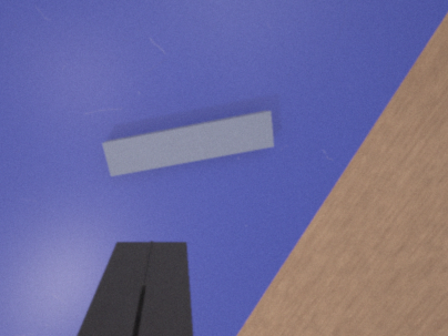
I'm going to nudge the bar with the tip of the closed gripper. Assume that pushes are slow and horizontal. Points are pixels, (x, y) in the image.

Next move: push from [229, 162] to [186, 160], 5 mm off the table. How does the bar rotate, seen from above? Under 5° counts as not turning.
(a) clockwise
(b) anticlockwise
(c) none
c
